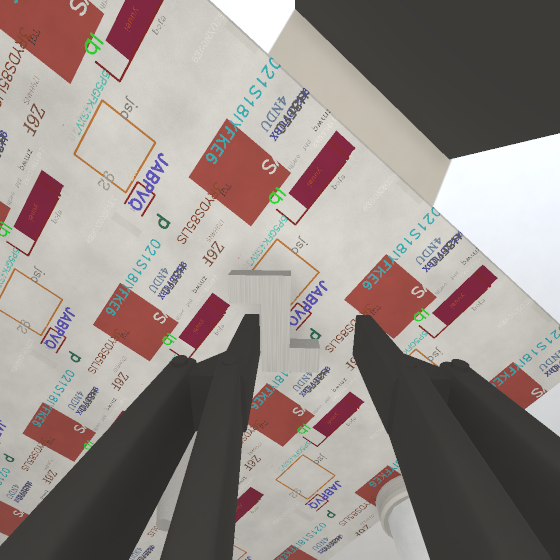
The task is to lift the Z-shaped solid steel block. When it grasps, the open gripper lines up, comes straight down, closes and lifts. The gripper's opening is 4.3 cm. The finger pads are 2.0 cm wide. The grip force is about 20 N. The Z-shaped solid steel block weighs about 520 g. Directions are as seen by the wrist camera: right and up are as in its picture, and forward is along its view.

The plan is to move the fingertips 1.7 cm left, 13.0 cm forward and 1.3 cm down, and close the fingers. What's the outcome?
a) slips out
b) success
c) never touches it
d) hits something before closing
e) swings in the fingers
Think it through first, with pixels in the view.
Open fingertips: (251, 320) and (298, 321)
Their height above the table: 0.6 cm
Way in: clear.
The fingers overlap it by 1.1 cm from their tips.
Width at the pads: 2.5 cm
Once gripped, the pads press on it head-on.
Weight: about 520 g
Center of mass: (276, 322), 0.0 cm horizontally from the middle of where it's gripped
The pads can hold that.
Answer: b

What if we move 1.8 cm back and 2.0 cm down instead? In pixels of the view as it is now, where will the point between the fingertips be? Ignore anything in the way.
(311, 395)

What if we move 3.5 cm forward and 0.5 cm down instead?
(301, 332)

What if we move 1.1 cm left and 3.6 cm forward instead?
(281, 322)

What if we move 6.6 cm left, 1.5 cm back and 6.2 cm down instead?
(146, 495)

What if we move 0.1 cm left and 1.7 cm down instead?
(305, 371)

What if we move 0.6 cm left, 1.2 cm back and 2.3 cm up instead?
(294, 284)

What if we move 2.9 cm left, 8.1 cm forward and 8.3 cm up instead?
(258, 203)
